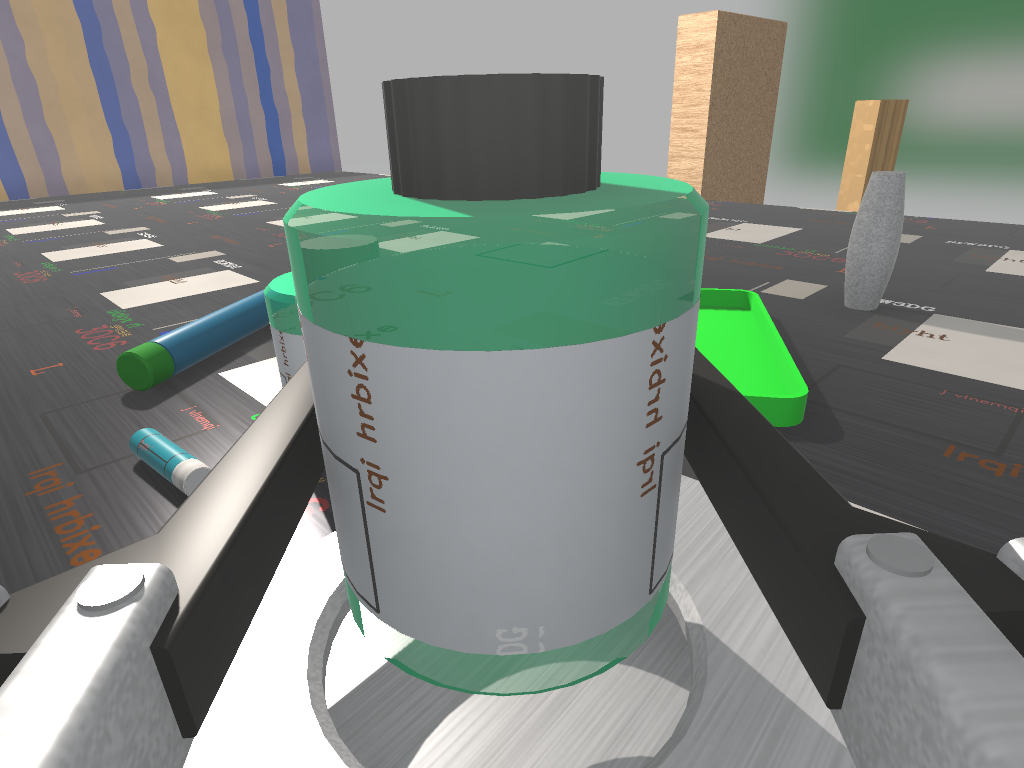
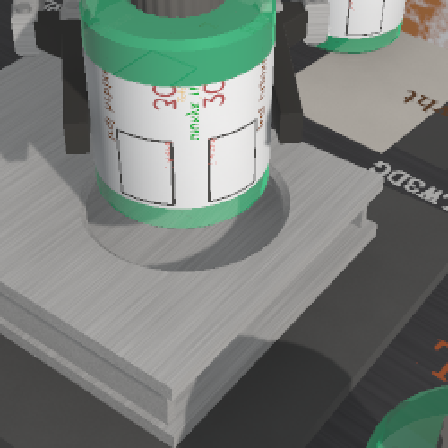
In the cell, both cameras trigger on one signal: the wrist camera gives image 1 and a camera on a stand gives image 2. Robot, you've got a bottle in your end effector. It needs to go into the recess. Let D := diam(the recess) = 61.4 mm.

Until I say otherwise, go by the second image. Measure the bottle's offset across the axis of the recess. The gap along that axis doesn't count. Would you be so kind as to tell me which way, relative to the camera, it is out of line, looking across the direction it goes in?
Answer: Toward the camera

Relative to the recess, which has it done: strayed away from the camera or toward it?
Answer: toward
